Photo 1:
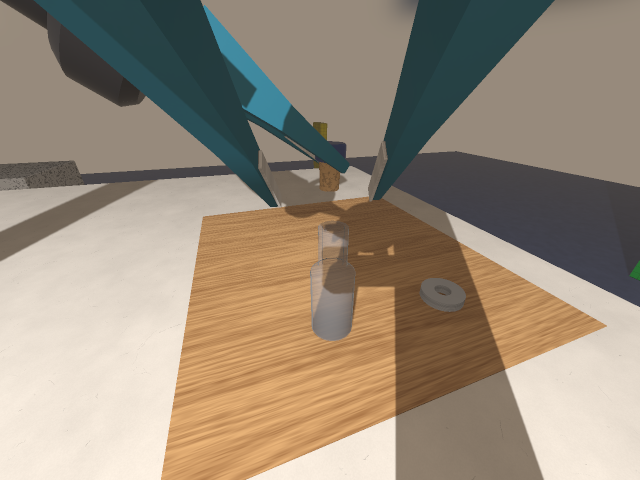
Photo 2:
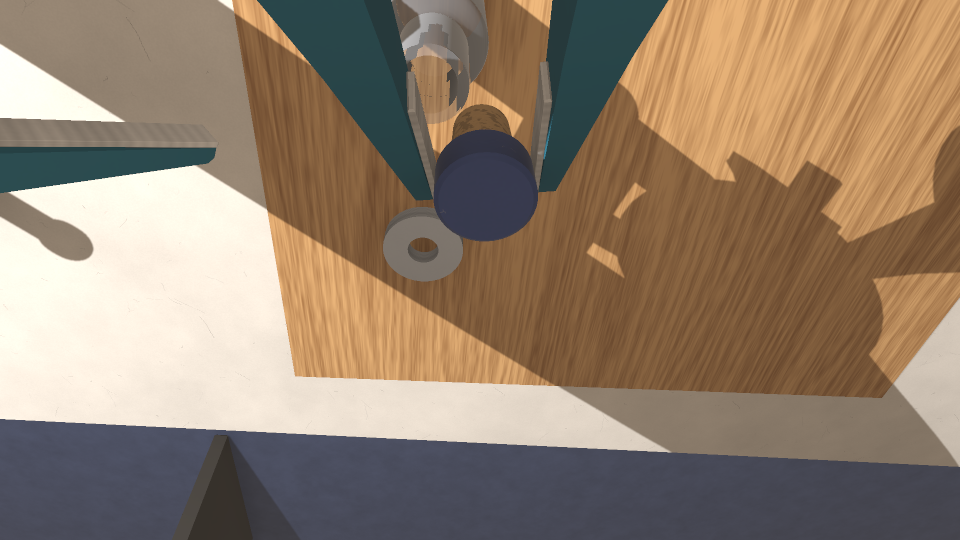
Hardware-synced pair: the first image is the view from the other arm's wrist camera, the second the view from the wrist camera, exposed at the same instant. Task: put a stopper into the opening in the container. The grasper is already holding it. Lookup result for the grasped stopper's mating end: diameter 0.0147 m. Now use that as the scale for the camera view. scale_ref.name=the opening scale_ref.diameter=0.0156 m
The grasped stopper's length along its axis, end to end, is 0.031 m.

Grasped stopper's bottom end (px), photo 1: [329, 189]
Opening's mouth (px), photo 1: [333, 226]
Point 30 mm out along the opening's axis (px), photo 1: [334, 184]
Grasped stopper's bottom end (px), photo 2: [481, 131]
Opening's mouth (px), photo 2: [428, 85]
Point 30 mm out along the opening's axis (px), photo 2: [422, 133]
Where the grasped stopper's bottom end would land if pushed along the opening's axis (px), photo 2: [479, 95]
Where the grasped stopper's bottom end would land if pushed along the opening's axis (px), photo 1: [328, 219]
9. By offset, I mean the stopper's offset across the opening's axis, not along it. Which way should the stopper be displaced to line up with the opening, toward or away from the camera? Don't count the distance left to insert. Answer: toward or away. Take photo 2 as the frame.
toward
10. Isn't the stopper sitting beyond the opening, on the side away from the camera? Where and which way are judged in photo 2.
Yes
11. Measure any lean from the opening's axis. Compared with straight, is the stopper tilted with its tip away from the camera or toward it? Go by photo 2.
It's tilted with its tip toward the camera.
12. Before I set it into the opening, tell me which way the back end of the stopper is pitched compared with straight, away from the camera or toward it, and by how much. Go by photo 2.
Away from the camera by 1.8°
